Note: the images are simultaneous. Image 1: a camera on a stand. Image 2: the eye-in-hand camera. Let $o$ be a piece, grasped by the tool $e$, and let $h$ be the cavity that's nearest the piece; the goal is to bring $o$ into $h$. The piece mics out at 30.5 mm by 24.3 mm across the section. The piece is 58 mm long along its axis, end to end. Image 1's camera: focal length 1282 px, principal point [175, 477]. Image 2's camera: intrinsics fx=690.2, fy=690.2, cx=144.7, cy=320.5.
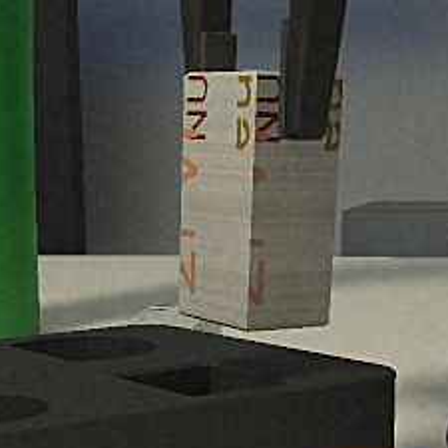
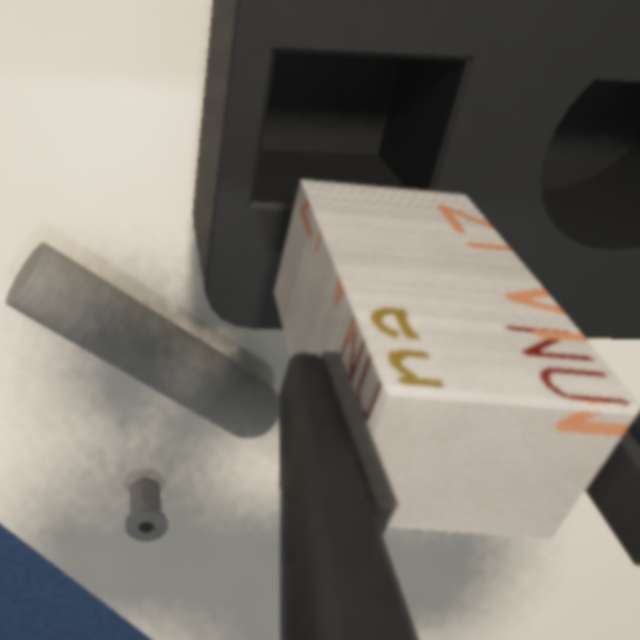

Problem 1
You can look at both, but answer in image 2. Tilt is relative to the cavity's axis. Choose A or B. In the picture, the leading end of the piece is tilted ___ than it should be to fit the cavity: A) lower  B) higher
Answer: B
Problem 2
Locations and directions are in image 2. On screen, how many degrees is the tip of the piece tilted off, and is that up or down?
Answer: 1.5°, up
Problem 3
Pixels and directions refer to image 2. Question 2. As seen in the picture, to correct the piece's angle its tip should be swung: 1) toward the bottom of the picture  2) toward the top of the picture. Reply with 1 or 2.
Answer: 1
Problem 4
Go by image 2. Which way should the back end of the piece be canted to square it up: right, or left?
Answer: It should be canted right.
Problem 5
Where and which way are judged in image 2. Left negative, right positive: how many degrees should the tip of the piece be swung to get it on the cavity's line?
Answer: -2.3°
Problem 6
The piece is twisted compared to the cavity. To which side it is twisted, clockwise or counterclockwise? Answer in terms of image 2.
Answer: Clockwise
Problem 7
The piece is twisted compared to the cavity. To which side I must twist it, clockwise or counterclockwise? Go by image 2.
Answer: Counterclockwise
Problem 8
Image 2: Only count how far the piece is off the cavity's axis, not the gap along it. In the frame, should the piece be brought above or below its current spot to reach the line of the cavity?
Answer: Above
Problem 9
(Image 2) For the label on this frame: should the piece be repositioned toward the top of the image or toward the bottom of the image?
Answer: Top
